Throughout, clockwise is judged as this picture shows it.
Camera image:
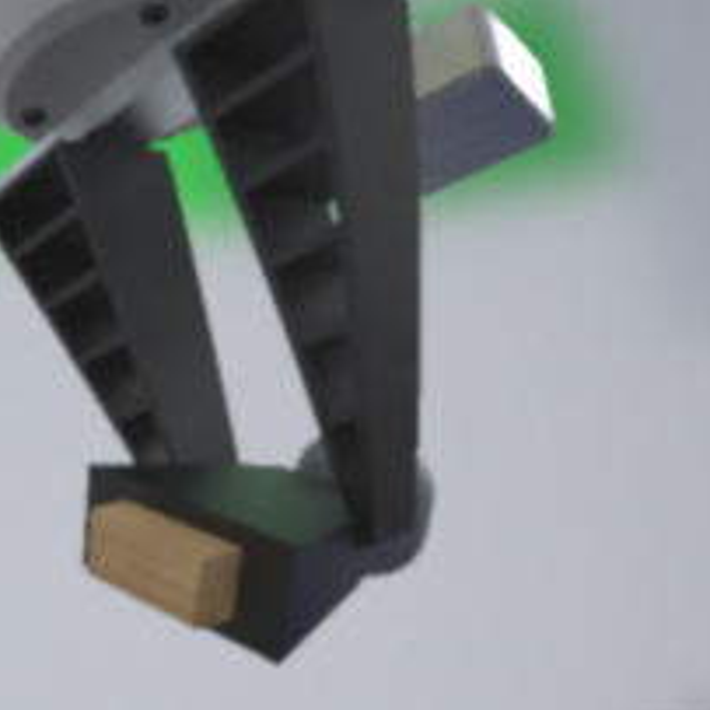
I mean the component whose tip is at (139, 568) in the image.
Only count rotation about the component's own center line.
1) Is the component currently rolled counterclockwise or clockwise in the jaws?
clockwise
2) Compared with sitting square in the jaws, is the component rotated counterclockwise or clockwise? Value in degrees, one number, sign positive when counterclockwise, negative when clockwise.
-28
